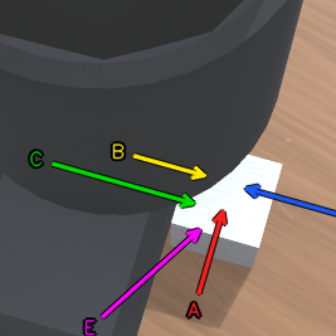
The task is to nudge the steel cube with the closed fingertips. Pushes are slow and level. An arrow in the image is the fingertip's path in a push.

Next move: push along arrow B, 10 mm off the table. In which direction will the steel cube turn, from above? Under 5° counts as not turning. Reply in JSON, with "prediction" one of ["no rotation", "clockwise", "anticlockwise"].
{"prediction": "clockwise"}
